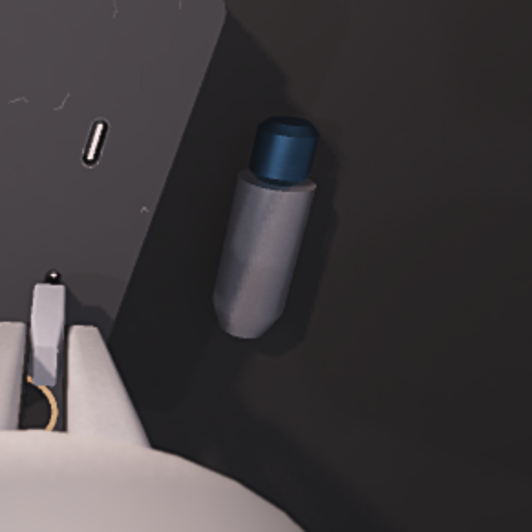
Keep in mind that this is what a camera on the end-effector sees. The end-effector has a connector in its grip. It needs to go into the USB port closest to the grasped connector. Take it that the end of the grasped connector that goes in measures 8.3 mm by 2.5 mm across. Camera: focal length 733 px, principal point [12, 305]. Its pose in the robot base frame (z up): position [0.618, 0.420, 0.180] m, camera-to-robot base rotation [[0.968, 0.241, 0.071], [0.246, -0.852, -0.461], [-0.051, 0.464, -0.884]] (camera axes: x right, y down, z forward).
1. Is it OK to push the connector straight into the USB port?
Not yet. Swing the connector's back end 3° towards the camera, pivoting on its leading end. Roll it 13° clockwise, as seen from its back end. Then slide it straight in.
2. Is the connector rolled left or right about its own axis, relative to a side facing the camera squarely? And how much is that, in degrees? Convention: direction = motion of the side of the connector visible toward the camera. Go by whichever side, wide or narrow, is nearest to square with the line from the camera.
left, 1°
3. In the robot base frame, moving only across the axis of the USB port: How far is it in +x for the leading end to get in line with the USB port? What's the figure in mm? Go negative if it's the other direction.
-0.2
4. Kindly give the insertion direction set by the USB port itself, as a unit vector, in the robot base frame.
[0.00, 0.00, -1.00]
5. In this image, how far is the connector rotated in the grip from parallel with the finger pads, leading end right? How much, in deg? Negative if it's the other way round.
1
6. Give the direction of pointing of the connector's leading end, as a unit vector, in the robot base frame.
[0.01, 0.07, -1.00]
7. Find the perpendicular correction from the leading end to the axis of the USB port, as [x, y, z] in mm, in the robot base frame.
[-0.2, 0.0, 0.0]
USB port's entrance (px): [49, 290]
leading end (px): [50, 293]
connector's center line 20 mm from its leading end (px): [46, 350]
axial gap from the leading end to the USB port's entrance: 1.4 mm
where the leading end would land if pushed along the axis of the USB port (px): [50, 290]
